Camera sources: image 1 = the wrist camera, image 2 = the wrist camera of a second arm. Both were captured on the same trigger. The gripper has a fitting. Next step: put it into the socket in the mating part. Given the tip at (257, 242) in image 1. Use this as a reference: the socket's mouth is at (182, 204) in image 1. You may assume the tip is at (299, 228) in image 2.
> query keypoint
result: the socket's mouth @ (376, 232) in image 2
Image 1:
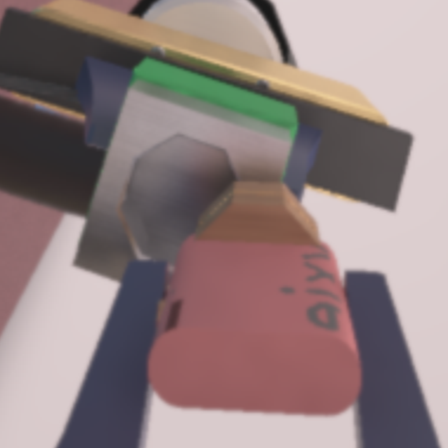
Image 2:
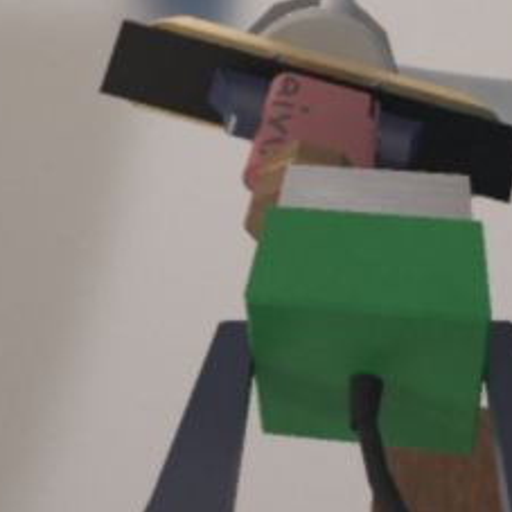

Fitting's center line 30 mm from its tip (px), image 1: (255, 334)
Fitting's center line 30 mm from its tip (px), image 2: (321, 121)
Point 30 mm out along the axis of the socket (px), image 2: (384, 121)
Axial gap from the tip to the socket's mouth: 0.9 mm
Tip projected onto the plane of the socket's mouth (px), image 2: (298, 232)
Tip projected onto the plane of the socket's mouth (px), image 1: (257, 240)
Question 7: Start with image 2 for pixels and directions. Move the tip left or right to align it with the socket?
Right
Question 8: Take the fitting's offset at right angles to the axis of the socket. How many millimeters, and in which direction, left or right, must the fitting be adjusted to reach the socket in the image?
15.6 mm, right
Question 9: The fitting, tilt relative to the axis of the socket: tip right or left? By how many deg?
0 degrees
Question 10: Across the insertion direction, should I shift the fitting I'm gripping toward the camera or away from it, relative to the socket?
I should shift it toward the camera.
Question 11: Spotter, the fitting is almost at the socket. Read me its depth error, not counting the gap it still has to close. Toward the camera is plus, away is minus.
-3.5 mm
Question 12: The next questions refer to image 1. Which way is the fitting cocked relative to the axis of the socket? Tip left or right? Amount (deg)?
0 degrees
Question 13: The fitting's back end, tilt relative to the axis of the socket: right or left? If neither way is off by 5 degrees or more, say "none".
none
